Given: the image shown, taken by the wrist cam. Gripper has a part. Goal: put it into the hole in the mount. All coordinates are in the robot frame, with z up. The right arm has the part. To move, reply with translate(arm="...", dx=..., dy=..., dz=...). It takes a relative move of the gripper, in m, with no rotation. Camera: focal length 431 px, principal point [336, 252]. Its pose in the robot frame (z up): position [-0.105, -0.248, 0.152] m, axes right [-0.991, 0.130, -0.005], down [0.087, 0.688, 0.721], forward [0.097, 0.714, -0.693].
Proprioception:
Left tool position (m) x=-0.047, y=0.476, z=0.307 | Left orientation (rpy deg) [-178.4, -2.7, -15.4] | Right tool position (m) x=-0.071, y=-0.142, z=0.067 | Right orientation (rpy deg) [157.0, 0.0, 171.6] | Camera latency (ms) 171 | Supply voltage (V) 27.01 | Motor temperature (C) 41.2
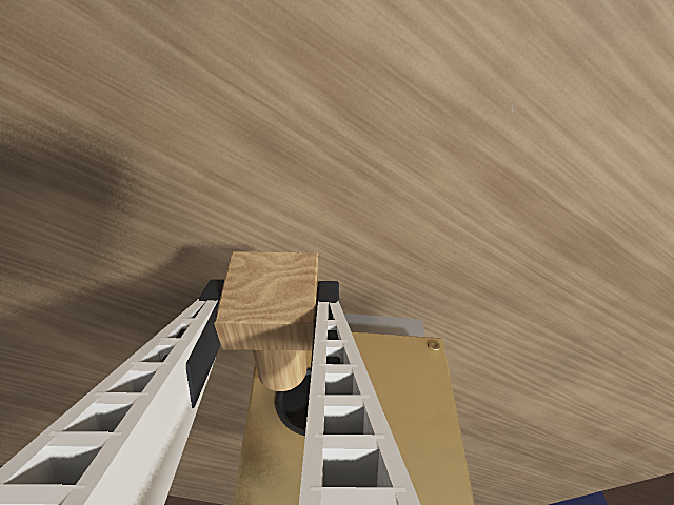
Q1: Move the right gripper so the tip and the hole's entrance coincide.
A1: translate(arm="right", dx=-0.008, dy=0.014, dz=0.005)
